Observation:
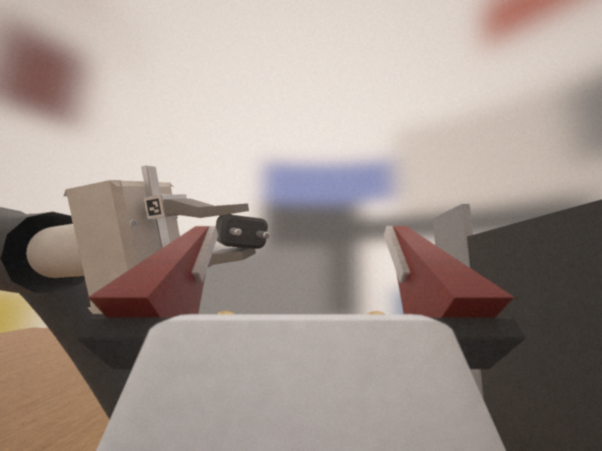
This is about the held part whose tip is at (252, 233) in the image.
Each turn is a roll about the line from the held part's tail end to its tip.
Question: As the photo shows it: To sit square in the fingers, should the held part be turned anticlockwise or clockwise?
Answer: Anticlockwise
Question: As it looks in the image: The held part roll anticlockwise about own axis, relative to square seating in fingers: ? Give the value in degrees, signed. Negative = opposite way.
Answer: -16
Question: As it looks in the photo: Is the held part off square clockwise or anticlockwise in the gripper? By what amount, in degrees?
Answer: Clockwise, 16°
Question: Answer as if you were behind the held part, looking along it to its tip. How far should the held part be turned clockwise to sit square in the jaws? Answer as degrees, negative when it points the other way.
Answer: 16
